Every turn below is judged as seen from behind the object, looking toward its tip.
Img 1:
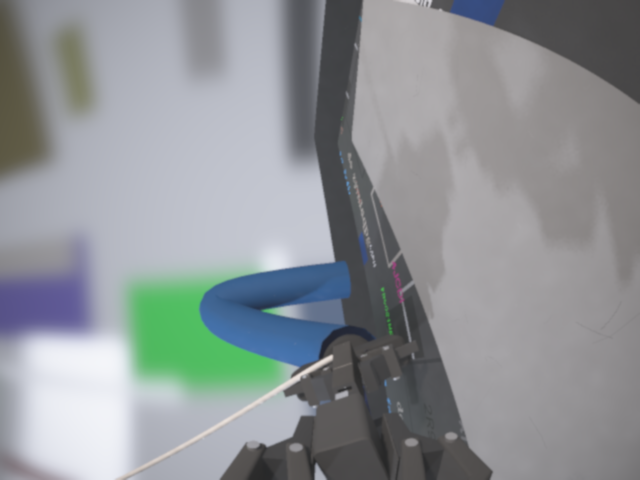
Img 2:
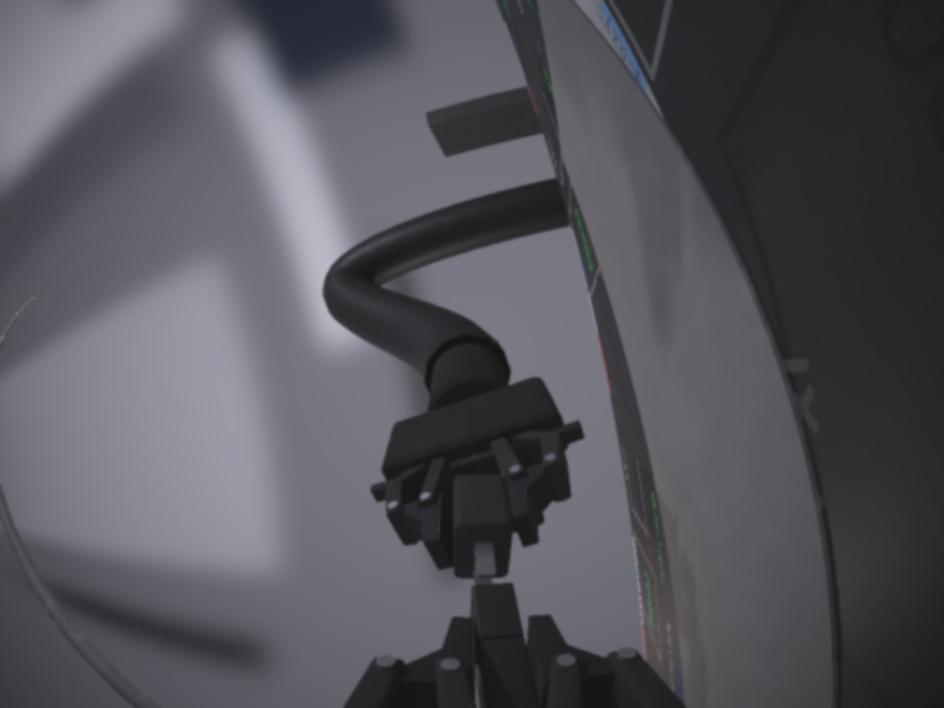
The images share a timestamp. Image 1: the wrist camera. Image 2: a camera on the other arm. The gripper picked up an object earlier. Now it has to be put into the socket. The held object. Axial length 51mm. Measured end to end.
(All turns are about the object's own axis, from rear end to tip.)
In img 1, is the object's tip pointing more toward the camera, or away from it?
away
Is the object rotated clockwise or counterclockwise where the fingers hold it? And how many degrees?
21 deg counterclockwise
